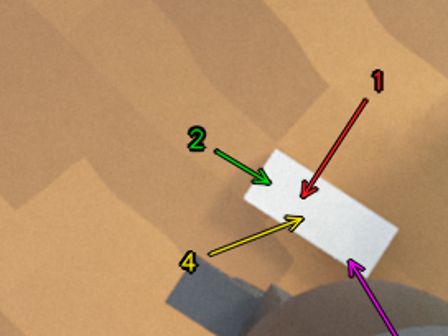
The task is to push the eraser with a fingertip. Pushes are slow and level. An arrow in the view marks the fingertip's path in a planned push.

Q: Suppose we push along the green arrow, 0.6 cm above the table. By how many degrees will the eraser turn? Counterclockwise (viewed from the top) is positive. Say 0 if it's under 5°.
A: 0
